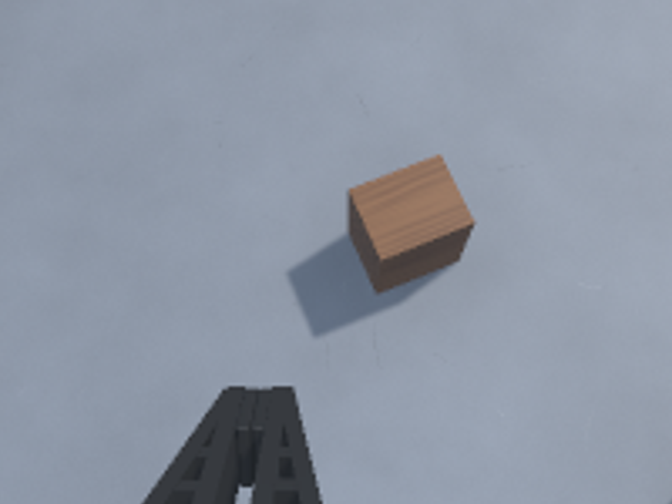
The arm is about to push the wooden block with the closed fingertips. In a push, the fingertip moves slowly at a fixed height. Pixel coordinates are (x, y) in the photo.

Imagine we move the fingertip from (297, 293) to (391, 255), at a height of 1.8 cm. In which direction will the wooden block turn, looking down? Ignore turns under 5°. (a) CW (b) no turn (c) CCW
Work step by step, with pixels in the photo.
In the photo, it goes mostly right.
The center of mass is at (407, 227).
The push's line passes below the center of mass.
Pushing right, below the center of mass, turns it counterclockwise.
Answer: c
